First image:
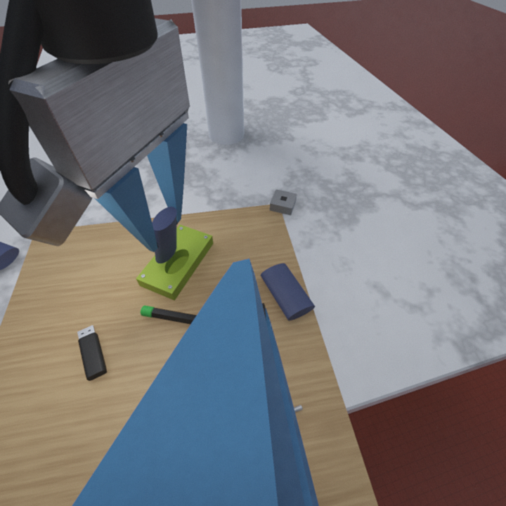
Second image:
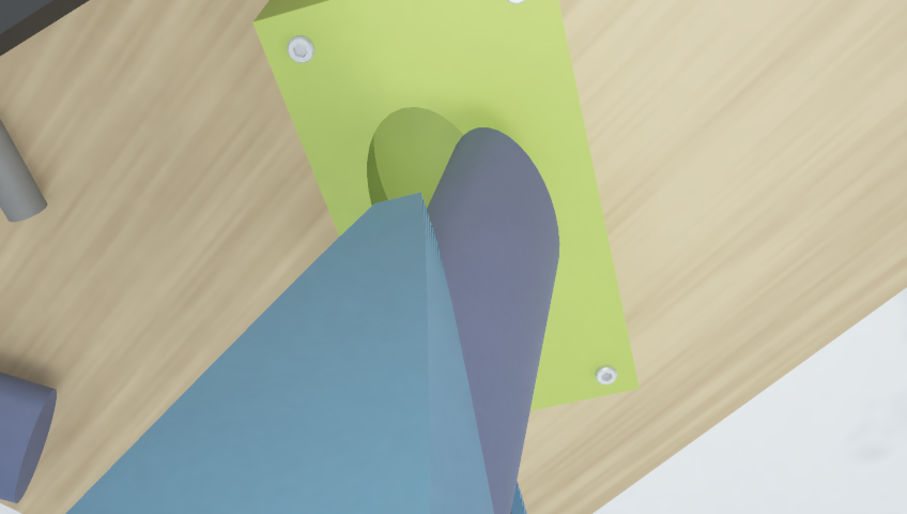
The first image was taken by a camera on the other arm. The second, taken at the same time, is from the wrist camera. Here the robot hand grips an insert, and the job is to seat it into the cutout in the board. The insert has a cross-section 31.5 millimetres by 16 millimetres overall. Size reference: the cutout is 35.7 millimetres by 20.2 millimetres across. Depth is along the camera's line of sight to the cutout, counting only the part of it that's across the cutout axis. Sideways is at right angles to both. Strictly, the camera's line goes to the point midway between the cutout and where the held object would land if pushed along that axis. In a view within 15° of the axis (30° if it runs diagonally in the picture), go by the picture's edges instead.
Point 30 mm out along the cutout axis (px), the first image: (171,243)
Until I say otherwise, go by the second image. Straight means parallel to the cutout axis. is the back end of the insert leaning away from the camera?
yes
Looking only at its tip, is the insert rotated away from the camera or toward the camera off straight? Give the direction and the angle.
Toward the camera, 3°
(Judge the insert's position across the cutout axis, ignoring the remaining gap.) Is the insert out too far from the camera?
No
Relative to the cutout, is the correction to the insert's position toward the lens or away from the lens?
Away from the lens
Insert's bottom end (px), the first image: (166,252)
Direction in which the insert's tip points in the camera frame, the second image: [0.21, -0.56, 0.80]
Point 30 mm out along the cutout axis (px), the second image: (429,312)
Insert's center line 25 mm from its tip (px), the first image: (165,238)
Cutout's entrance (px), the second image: (434,206)
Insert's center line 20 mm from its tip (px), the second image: (480,298)
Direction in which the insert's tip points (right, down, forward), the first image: [-0.21, 0.53, 0.82]
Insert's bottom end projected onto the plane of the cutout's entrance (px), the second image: (501,191)
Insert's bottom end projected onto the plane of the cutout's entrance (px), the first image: (168,257)
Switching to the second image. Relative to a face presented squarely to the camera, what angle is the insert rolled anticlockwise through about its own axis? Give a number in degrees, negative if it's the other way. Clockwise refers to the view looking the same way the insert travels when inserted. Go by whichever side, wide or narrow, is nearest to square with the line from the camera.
28
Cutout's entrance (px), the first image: (177,261)
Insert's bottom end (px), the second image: (504,219)
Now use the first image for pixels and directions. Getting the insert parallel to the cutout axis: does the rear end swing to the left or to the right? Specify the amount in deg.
9° left
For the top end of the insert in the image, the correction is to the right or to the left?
left
